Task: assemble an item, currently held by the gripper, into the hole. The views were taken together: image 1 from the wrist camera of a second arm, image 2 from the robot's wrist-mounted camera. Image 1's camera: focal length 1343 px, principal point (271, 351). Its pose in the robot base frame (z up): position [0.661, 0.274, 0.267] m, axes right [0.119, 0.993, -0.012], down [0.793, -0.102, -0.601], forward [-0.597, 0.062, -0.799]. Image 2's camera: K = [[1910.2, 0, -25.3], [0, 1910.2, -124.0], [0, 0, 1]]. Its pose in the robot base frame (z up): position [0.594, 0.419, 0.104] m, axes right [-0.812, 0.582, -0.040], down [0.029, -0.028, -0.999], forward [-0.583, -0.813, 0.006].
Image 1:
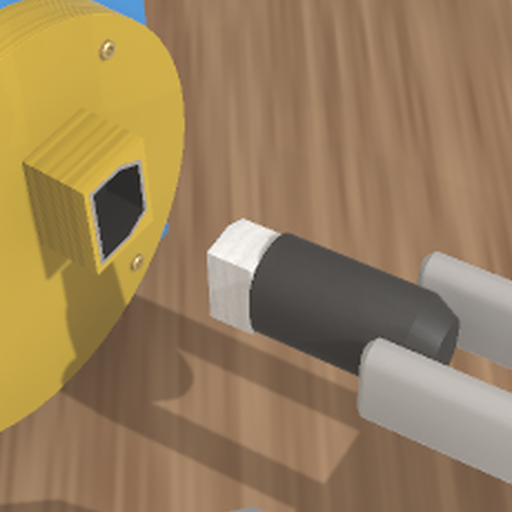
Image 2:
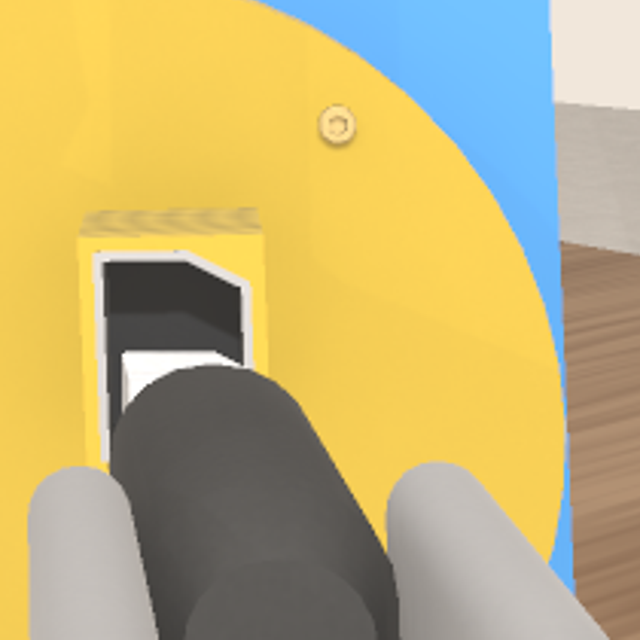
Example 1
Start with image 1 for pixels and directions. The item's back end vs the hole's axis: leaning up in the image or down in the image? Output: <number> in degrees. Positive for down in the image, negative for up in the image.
-5
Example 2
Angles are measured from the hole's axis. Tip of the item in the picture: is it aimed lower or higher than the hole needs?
lower
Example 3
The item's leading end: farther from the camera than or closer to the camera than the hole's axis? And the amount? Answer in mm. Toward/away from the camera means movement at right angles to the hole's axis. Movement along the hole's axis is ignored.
4 mm farther
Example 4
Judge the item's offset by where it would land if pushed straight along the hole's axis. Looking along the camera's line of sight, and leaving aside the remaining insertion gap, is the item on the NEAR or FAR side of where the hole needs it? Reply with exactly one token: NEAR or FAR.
FAR
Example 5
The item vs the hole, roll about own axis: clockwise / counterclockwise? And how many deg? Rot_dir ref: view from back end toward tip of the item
1 deg clockwise
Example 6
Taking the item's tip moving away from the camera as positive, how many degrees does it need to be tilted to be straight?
3°
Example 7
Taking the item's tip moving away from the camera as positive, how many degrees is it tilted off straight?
-3°
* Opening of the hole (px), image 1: (120, 207)
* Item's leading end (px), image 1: (225, 262)
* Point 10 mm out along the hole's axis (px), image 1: (156, 227)
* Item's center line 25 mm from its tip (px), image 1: (329, 306)
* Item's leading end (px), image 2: (200, 459)
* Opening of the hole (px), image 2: (174, 355)
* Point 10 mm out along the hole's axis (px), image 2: (174, 380)
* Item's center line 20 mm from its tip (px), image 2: (225, 530)
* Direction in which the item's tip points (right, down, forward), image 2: [0.01, 0.01, 1.00]
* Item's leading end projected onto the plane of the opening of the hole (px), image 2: (197, 385)
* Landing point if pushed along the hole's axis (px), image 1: (128, 211)
